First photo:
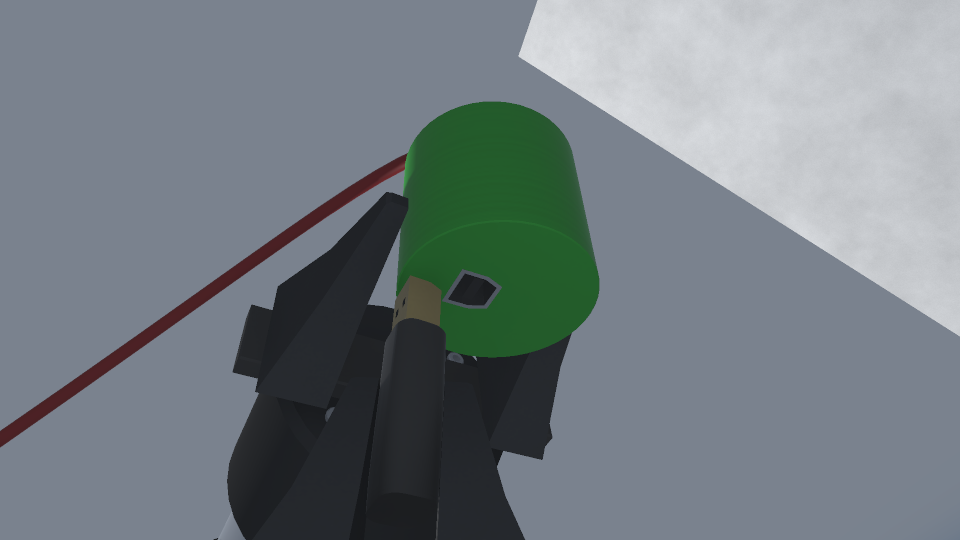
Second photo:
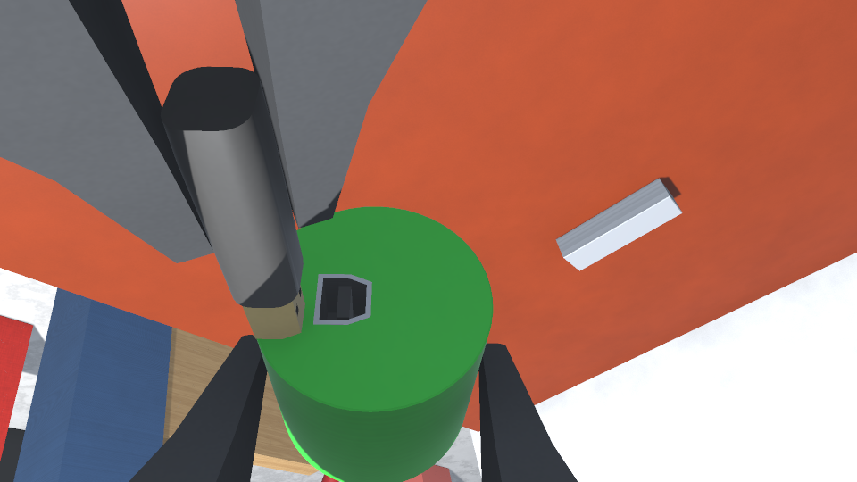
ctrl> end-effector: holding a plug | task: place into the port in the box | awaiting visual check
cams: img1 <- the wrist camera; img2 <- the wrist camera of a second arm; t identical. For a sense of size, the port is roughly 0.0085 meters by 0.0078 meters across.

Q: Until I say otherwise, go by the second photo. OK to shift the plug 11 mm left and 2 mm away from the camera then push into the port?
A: No. That move goes the wrong way. Shift the plug 11 mm right and 2 mm away from the camera. Then guide it straight in.
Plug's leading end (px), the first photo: (419, 292)
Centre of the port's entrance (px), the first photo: (473, 291)
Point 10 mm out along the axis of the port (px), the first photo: (474, 329)
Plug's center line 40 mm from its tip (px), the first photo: (404, 471)
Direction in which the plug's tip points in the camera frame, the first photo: [-0.01, -0.70, 0.72]
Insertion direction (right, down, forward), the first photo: [-0.04, -0.71, 0.70]
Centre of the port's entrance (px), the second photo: (343, 298)
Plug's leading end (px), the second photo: (281, 318)
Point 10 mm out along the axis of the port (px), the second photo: (340, 266)
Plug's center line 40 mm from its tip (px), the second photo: (226, 142)
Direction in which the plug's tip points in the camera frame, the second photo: [-0.03, 0.62, 0.78]
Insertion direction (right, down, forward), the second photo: [-0.07, 0.61, 0.79]
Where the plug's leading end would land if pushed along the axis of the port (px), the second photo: (281, 319)
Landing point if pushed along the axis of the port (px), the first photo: (419, 291)

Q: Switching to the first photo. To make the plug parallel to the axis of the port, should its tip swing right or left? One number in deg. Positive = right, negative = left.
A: -1.7

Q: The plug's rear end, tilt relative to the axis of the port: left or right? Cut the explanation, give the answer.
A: Left
